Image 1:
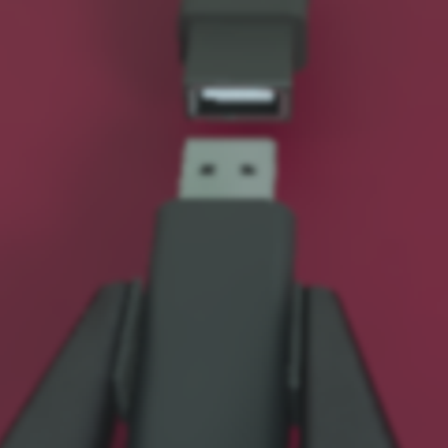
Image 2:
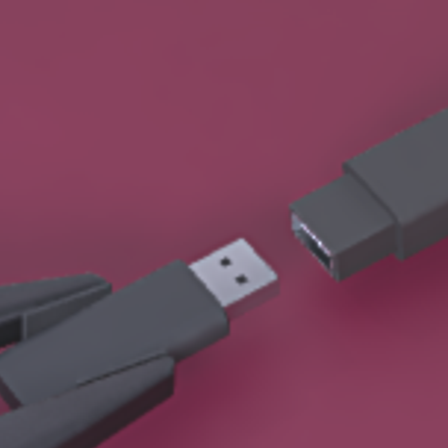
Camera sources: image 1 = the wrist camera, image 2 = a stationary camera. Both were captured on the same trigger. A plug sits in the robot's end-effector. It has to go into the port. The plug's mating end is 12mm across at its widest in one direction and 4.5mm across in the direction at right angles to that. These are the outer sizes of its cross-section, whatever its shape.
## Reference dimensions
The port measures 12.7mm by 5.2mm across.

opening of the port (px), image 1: (237, 103)
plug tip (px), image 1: (231, 151)
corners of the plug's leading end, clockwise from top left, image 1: (186, 138), (276, 139), (277, 163), (188, 161)
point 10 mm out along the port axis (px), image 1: (233, 153)
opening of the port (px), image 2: (312, 243)
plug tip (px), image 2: (262, 265)
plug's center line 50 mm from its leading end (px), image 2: (19, 395)
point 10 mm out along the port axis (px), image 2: (265, 268)
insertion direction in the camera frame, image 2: [0.82, -0.51, 0.25]
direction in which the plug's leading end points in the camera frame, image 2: [0.82, -0.51, 0.25]
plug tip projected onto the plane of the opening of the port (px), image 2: (311, 239)
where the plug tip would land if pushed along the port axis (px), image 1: (236, 97)

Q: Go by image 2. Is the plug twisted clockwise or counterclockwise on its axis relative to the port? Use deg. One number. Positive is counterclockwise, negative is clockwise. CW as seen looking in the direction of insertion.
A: 1

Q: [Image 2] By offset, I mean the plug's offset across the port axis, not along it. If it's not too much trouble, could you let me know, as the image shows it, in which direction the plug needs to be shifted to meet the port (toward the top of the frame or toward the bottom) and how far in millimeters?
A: Toward the bottom of the frame, 0.8 mm

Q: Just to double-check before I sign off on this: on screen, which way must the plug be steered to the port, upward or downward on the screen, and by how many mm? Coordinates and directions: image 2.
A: Downward, 0.8 mm

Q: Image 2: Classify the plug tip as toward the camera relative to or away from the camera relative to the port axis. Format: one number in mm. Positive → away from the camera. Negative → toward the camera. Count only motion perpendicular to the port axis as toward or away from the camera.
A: -0.8
